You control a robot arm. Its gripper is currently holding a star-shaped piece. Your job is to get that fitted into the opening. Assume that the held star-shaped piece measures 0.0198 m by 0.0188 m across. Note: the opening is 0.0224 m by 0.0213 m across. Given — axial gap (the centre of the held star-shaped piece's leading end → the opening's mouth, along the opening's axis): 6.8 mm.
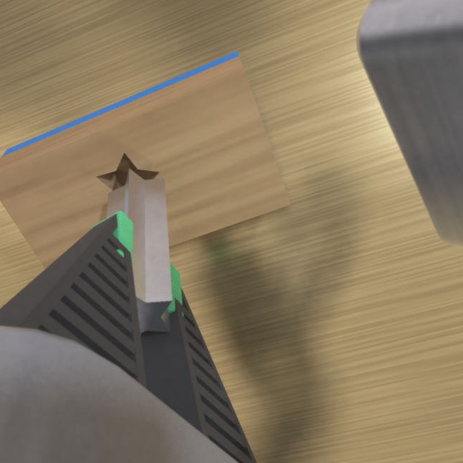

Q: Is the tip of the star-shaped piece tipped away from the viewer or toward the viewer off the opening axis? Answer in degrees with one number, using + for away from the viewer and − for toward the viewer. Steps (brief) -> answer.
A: If it were straight, the star-shaped piece would be seen about 27° from end-on
It's seen about 35° from end-on
Its back end leans 35 - 27 = 8° away from the viewer, so its tip points toward the viewer
Final answer: -8

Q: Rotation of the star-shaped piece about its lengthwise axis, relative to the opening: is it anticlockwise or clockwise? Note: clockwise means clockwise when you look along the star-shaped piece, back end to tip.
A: Anticlockwise

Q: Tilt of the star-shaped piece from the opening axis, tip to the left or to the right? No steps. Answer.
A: Left

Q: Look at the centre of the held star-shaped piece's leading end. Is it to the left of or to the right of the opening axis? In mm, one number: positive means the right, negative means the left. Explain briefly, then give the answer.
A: Tip at (139, 193), opening at (128, 183)
Gap along the axis ≈ 6.8 mm
Pushed straight in, it lands at (140, 184)
Its miss has a component of 11.7 px to the right
Scale that way ≈ 2.86 px/mm
Offset = 11.7 / 2.86 = 4.1 mm
Final answer: 4.1
